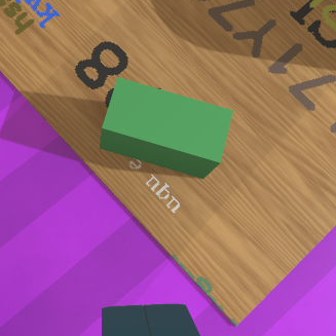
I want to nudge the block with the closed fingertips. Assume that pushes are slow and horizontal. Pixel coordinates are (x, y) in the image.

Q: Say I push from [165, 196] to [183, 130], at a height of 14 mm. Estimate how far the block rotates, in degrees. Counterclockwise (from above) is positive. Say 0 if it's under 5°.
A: 34
